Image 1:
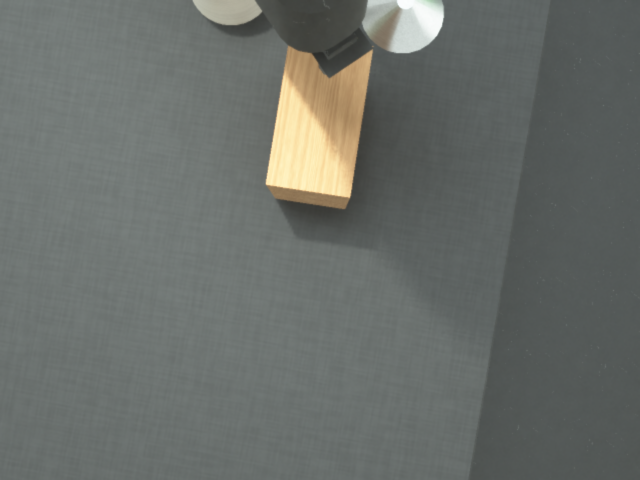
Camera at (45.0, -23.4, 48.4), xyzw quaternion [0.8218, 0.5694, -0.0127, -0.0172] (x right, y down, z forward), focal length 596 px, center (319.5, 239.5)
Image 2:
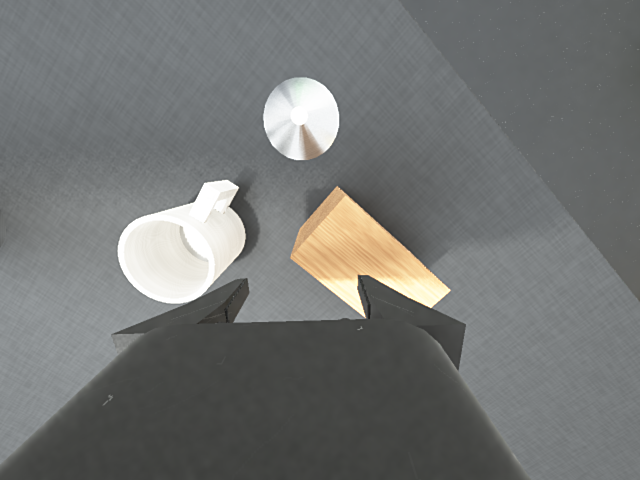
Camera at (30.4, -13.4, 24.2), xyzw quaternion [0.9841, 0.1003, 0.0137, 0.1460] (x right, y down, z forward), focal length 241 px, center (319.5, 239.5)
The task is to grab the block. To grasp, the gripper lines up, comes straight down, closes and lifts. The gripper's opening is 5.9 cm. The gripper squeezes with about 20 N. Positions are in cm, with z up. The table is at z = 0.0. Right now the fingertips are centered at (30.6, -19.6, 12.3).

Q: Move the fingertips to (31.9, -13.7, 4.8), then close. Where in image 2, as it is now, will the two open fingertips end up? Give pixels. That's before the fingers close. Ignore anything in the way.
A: (300, 176) and (376, 174)

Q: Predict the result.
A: The fingers miss it, and close on air.

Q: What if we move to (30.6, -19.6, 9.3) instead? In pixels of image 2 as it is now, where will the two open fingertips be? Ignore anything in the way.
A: (261, 264) and (350, 261)

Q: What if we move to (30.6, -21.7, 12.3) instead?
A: (244, 318) and (348, 315)

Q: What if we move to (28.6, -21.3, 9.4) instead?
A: (227, 283) and (314, 280)

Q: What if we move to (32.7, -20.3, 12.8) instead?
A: (283, 307) and (393, 304)

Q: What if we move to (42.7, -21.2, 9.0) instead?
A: (425, 314) and (507, 312)

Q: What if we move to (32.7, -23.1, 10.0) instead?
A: (282, 320) and (369, 318)

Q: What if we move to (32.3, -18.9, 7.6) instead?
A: (291, 250) and (372, 248)

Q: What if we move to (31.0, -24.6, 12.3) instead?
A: (244, 360) and (342, 357)
